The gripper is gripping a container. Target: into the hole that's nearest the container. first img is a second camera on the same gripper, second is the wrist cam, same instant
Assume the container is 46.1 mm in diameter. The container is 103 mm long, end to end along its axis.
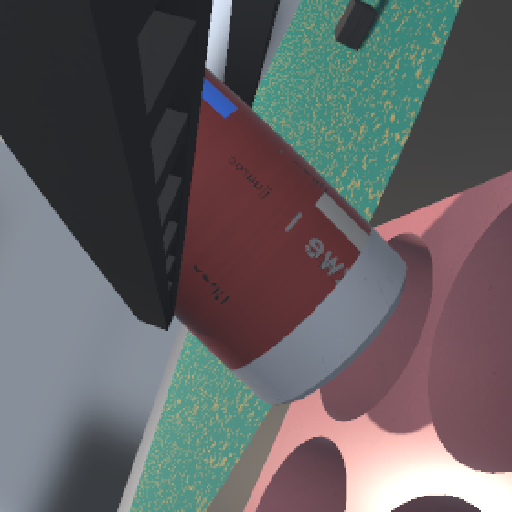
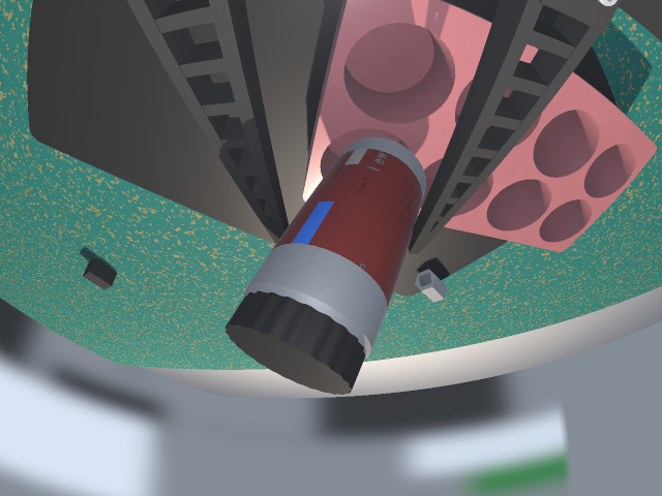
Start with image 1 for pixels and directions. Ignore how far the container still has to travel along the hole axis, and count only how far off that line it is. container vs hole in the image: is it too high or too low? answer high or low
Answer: low
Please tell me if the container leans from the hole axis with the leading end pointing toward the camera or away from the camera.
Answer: toward
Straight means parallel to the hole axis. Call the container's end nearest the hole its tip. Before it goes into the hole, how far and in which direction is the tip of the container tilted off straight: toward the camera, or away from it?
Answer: 6° toward the camera
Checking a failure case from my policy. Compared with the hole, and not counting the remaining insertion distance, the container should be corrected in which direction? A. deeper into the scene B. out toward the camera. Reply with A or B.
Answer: A
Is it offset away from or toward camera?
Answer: Toward
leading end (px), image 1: [337, 335]
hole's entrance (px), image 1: [370, 325]
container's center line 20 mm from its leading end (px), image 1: [278, 276]
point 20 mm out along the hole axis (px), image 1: [301, 295]
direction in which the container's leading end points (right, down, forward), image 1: [0.71, 0.70, -0.09]
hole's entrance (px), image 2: [366, 168]
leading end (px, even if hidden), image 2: [381, 175]
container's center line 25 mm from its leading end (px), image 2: [366, 205]
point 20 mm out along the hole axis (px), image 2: [369, 193]
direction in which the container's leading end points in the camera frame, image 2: [0.39, -0.71, 0.59]
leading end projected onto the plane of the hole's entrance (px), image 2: [380, 164]
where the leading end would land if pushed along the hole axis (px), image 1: [370, 349]
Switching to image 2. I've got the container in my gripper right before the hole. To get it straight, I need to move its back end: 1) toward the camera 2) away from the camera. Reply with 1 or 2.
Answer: 2
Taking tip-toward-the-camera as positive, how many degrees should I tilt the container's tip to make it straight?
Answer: 7 degrees
